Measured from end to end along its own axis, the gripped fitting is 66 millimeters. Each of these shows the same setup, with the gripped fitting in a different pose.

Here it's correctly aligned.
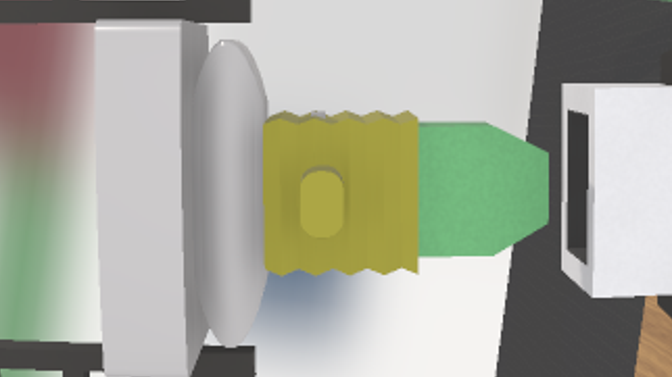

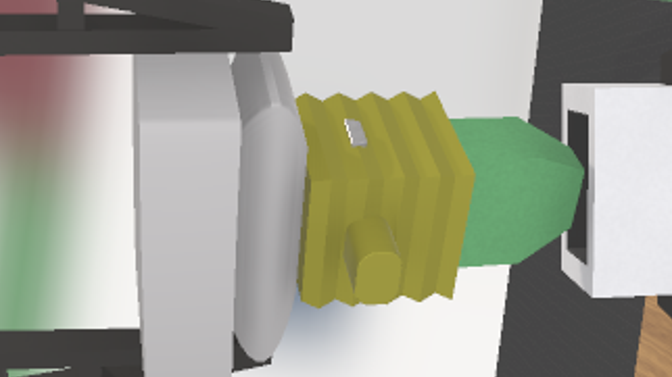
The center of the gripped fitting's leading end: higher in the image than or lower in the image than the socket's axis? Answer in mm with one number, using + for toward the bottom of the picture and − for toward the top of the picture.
0
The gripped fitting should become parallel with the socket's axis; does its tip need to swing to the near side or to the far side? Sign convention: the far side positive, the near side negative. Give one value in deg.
-10.7
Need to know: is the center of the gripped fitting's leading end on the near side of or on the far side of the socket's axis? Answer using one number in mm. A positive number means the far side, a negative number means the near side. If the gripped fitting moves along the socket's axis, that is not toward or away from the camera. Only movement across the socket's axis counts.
-2
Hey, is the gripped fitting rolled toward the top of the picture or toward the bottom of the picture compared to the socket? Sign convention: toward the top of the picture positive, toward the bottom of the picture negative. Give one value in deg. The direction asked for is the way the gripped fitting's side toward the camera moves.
-29.3
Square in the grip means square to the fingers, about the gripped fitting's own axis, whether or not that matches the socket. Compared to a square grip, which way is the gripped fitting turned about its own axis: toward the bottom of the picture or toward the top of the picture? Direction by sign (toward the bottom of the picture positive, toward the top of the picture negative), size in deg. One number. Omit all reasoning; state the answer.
+1.3
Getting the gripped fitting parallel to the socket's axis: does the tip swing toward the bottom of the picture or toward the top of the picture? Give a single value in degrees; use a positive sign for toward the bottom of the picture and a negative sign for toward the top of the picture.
+1.7
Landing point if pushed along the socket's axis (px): (579, 187)

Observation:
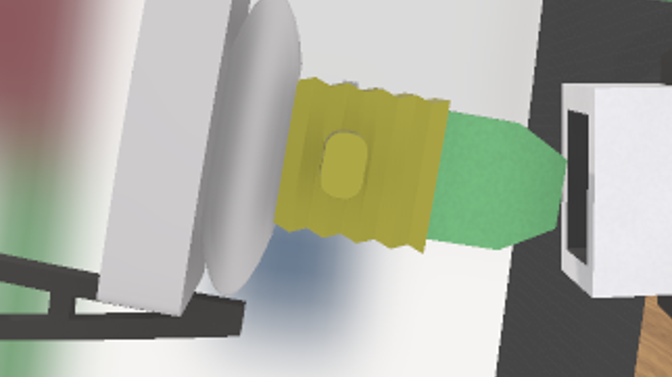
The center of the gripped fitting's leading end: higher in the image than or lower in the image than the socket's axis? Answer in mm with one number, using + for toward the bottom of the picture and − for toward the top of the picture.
+1
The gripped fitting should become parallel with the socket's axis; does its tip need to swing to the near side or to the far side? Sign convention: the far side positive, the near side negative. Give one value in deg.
-1.5
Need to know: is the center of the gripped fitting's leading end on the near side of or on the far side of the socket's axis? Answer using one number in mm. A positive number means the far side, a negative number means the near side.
+2
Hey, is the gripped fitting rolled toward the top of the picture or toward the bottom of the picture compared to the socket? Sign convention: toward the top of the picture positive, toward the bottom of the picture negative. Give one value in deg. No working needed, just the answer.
+1.4
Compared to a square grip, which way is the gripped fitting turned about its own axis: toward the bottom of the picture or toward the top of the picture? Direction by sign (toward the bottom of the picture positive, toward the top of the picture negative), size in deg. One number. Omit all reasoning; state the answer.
0.0
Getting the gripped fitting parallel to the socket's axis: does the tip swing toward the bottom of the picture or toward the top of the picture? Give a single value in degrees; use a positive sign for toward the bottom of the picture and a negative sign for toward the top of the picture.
-10.0
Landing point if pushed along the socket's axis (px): (574, 192)

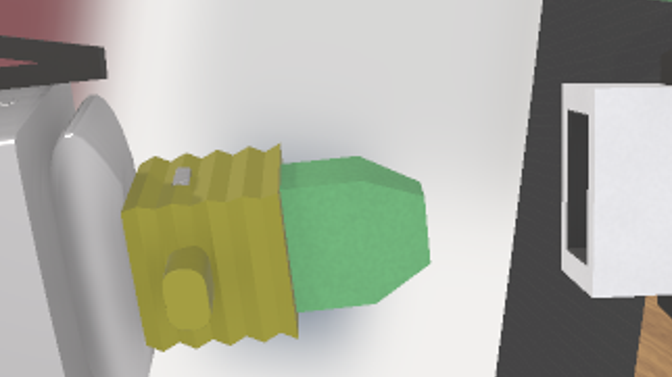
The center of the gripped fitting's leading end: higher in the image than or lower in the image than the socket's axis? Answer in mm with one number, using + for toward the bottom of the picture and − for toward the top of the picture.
+5
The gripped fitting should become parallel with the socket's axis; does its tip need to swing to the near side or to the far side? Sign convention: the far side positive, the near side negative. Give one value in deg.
+1.0
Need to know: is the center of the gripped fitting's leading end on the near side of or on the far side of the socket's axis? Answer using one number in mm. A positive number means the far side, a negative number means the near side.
-4
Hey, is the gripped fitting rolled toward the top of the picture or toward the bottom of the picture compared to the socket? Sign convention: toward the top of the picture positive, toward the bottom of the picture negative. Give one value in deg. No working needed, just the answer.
-13.6
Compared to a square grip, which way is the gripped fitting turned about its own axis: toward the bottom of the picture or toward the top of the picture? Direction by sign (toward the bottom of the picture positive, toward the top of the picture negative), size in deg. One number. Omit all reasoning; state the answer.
+13.6
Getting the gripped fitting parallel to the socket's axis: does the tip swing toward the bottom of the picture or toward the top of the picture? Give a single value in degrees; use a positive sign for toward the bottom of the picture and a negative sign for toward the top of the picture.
+5.9
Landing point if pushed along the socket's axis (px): (583, 219)

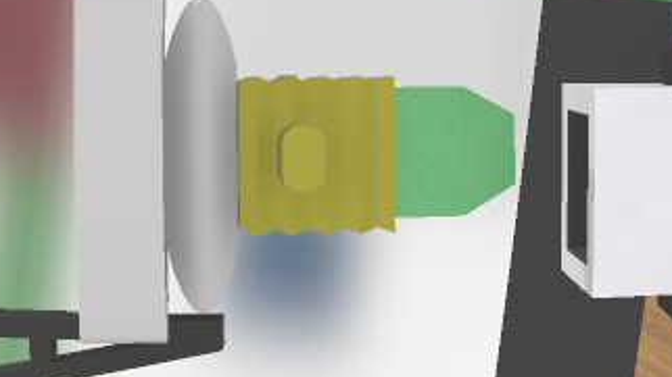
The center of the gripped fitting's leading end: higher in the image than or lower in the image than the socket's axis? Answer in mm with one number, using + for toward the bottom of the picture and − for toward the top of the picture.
-6
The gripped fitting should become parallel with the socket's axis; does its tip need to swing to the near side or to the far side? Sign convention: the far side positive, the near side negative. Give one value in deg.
-7.4
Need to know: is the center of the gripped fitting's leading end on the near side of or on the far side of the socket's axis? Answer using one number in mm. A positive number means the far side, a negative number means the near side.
+3
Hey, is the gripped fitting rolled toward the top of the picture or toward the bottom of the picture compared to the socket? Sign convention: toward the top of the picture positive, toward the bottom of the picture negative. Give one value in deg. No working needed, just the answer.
+1.9
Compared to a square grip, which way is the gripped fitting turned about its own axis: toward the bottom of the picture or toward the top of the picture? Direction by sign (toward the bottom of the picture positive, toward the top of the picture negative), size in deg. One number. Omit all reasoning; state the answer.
-1.8
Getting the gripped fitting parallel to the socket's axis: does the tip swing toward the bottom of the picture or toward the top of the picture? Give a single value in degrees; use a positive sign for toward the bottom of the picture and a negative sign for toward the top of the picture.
+0.6
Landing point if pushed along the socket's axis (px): (572, 147)

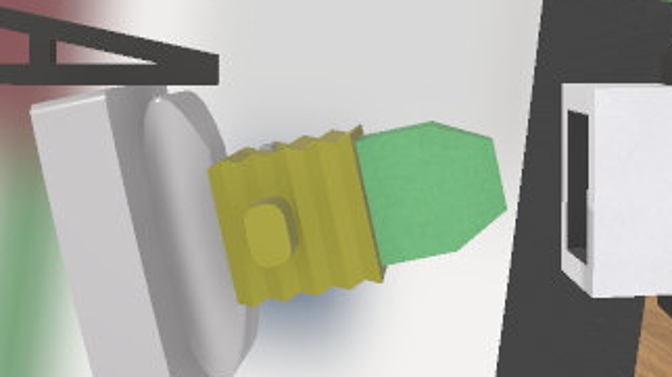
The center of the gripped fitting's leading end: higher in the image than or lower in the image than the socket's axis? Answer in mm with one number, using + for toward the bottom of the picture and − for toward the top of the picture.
-2
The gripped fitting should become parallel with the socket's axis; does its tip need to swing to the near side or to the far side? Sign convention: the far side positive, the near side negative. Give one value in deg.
+7.7
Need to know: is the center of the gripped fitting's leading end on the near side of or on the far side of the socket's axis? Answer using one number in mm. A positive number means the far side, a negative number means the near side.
+2
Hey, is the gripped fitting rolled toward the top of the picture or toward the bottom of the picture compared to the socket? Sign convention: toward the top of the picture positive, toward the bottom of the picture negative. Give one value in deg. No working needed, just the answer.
0.0
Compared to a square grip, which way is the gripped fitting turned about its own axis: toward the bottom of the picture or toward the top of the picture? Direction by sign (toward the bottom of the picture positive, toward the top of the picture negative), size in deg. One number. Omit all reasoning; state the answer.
+0.7
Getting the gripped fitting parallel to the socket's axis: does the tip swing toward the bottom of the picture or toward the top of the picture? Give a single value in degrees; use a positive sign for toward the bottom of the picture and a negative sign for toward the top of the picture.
+11.0
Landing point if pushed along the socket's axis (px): (574, 171)

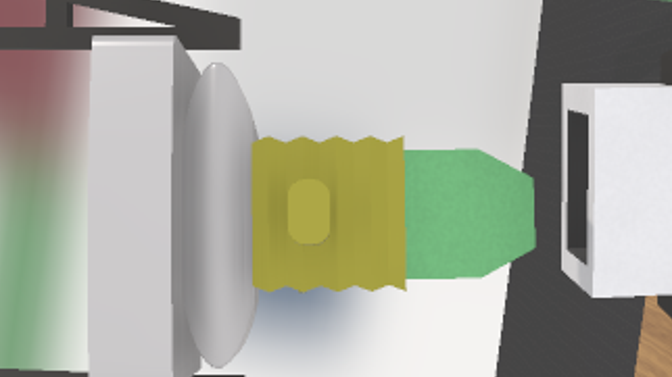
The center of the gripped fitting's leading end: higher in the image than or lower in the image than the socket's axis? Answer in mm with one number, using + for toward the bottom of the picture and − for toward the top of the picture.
+4
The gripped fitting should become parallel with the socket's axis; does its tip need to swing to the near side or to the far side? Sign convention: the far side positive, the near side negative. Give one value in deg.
0.0
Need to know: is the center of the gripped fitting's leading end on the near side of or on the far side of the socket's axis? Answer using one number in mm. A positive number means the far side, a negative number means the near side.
+3
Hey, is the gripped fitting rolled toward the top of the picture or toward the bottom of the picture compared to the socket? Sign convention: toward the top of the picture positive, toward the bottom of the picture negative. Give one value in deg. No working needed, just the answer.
+10.6
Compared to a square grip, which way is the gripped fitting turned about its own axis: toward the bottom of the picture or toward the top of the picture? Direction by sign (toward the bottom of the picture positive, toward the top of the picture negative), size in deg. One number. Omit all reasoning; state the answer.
-8.7
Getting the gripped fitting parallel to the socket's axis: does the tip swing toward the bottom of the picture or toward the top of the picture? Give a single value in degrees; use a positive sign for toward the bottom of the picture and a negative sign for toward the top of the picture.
0.0
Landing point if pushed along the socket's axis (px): (574, 212)

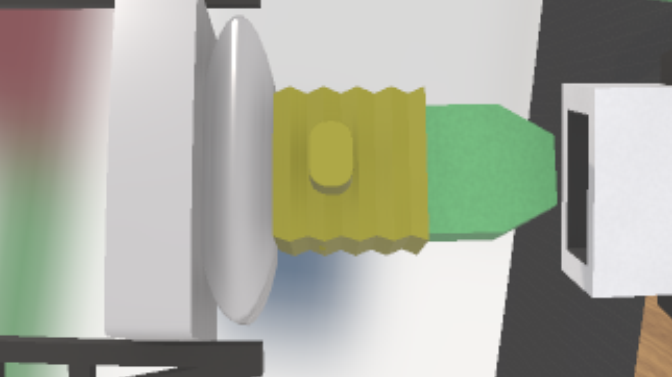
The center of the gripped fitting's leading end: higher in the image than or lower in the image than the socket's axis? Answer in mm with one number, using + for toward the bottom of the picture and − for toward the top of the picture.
-2
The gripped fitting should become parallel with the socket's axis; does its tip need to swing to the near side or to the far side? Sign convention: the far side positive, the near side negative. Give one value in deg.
0.0
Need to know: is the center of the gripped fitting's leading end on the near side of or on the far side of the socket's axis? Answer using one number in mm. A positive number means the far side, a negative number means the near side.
+1
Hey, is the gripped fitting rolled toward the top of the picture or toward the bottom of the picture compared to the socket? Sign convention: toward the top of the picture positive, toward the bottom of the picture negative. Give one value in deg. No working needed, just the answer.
+15.9
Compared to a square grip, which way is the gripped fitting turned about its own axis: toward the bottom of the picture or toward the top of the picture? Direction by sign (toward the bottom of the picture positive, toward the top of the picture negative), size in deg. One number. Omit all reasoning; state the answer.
-10.8
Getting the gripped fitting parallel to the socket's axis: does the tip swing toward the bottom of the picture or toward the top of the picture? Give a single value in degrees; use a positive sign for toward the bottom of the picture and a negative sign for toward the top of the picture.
0.0
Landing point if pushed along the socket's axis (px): (575, 172)
